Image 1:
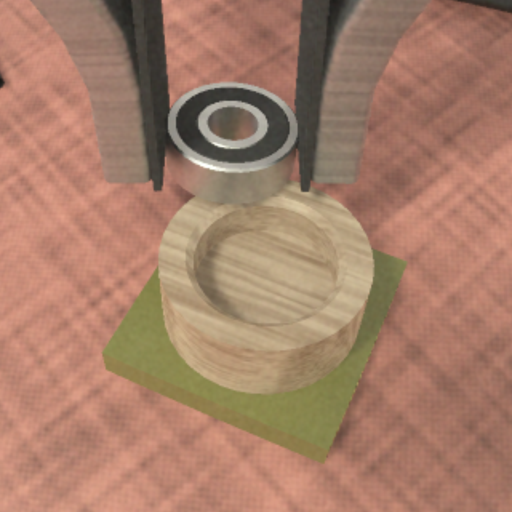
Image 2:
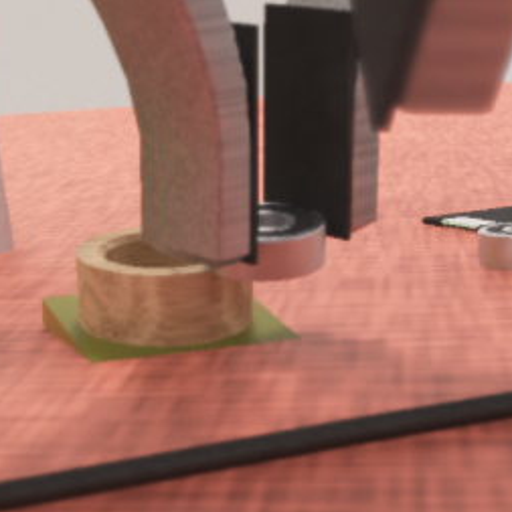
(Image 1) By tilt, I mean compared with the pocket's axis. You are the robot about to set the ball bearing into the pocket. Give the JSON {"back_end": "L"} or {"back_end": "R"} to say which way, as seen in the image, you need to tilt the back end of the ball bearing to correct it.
{"back_end": "L"}
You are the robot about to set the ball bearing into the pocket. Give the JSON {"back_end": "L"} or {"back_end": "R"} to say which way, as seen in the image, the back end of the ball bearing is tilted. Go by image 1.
{"back_end": "R"}
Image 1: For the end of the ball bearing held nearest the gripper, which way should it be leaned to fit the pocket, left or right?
left
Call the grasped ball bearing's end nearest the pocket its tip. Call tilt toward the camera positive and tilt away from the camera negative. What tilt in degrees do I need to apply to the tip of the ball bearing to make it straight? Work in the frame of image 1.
-2°
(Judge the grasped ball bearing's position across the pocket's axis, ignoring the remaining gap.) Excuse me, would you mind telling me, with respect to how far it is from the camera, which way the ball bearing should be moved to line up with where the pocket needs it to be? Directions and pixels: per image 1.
Nearer the camera
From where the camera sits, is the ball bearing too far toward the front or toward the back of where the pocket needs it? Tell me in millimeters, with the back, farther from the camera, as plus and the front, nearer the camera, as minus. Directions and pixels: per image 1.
+17.5 mm
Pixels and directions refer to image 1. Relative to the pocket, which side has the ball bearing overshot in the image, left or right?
Left
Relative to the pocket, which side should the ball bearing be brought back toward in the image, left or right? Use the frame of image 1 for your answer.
Right
